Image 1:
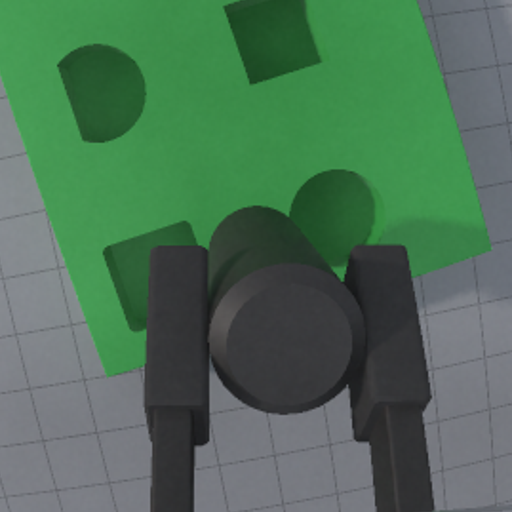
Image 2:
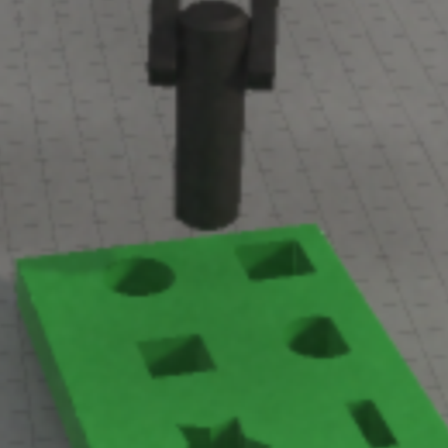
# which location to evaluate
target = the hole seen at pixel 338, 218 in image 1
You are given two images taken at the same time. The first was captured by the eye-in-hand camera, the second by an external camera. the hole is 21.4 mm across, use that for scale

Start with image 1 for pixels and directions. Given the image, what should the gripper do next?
Move the held rod 18.7 mm right and 5.0 mm up in the image. Then push it straight in.
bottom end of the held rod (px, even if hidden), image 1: (256, 252)
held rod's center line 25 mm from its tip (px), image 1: (266, 280)
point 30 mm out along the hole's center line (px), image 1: (366, 236)
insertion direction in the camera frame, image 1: [0.04, -0.14, 0.99]
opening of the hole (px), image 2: (138, 276)
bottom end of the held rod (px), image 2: (206, 218)
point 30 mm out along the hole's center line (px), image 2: (139, 182)
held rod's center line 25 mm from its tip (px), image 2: (209, 137)
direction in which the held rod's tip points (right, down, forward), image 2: [-0.01, 0.81, 0.58]
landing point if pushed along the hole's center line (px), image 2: (204, 270)
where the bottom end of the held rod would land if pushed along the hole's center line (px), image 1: (251, 241)
